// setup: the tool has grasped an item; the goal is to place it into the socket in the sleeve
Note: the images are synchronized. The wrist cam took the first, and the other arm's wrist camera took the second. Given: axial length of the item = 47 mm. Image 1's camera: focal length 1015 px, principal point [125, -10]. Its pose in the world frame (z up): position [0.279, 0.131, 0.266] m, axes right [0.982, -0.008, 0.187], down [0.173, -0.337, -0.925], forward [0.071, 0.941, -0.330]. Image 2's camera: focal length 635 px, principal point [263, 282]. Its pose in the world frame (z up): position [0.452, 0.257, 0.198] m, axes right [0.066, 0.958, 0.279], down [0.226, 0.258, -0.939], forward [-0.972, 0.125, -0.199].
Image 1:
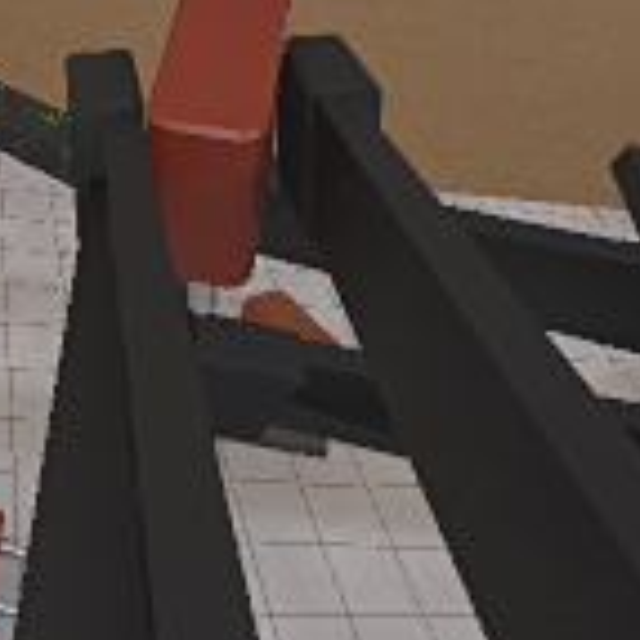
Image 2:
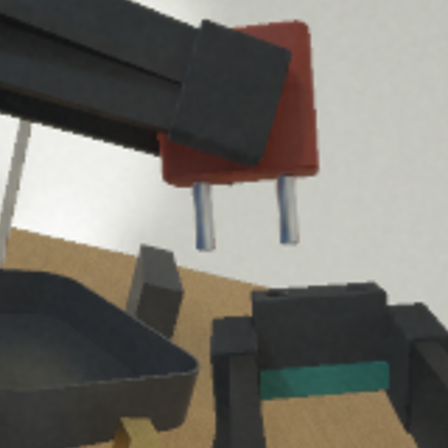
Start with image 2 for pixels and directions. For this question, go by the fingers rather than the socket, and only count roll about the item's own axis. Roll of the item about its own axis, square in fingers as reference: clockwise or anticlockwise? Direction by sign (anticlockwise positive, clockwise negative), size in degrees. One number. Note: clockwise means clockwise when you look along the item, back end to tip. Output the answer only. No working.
-18
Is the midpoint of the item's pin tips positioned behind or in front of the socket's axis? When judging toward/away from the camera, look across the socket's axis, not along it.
in front
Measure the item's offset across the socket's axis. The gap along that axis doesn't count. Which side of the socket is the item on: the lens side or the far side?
the lens side
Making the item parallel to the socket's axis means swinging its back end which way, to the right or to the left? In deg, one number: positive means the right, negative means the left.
+1
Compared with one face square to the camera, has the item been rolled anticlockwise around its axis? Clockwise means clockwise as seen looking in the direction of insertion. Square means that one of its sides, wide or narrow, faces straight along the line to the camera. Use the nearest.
no
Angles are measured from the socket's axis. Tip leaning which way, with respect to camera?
Toward the camera.
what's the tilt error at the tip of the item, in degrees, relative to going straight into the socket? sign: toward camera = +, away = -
+9°
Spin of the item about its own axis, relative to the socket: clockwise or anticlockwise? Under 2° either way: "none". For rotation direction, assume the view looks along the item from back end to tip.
clockwise
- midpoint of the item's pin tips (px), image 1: [212, 253]
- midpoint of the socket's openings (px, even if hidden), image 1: [186, 218]
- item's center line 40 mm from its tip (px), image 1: [222, 72]
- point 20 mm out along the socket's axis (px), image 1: [208, 143]
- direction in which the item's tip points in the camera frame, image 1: [0.02, 0.78, 0.63]
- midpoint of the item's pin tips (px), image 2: [247, 248]
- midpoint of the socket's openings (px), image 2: [316, 290]
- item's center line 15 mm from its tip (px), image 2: [242, 181]
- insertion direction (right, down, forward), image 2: [0.06, 0.98, 0.20]
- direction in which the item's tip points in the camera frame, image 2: [0.07, 1.00, 0.04]
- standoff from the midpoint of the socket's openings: 11.3 mm
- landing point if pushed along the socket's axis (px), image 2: [250, 297]
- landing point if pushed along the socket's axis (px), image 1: [198, 294]
